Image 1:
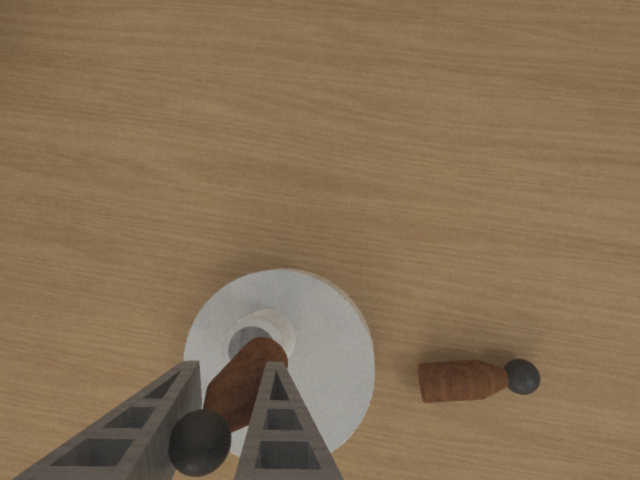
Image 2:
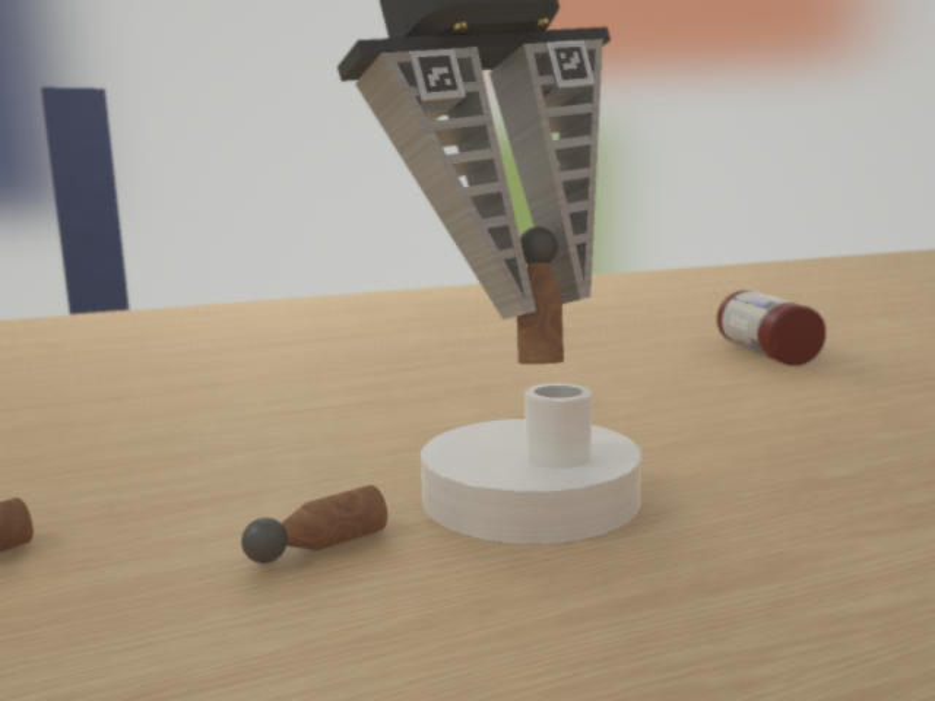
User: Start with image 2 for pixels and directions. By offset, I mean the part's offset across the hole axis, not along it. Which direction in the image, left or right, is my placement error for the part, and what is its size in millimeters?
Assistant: Left, 6 mm

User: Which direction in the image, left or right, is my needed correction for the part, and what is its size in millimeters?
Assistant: Right, 6 mm

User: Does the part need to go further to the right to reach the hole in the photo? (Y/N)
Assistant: Y

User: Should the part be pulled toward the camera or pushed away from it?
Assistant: pushed

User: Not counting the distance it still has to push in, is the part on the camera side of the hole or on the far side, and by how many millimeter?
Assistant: On the camera side, 5 mm.

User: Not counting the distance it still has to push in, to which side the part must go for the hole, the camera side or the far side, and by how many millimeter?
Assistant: To the far side, 5 mm.

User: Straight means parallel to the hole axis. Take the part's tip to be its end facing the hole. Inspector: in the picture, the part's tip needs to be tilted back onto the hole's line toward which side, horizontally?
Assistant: Left

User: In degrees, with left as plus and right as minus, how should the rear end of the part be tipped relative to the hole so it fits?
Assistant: -2°

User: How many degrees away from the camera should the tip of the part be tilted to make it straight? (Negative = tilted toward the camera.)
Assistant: 16°

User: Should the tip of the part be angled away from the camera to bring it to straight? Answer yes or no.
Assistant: yes
